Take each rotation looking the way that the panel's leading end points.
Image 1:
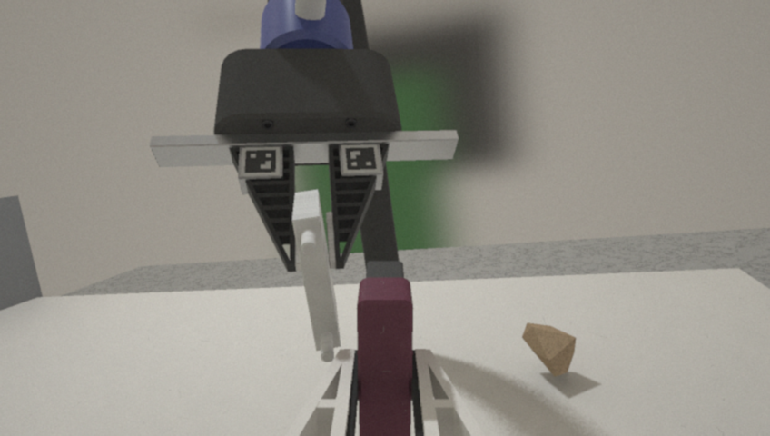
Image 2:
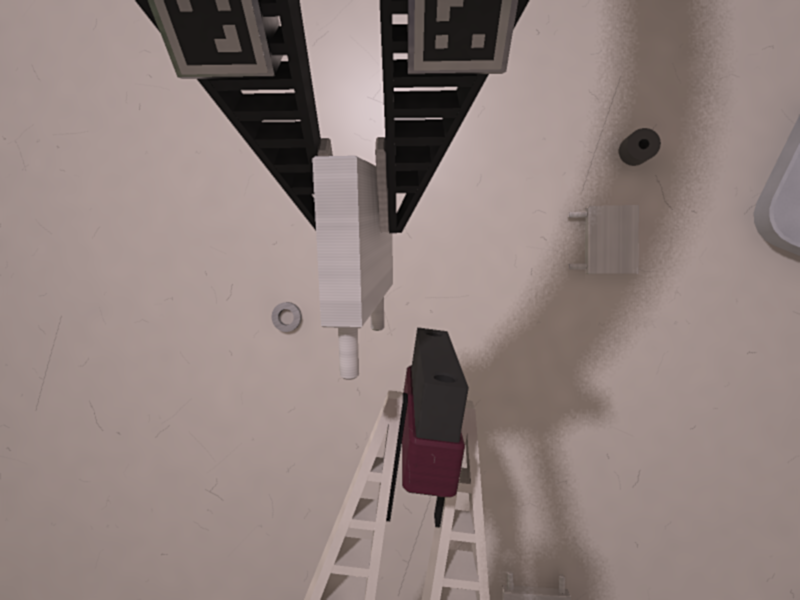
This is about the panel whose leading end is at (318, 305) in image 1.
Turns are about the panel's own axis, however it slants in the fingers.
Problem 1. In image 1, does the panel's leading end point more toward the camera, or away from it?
Toward
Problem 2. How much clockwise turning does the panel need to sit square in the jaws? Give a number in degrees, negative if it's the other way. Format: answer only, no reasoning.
-6
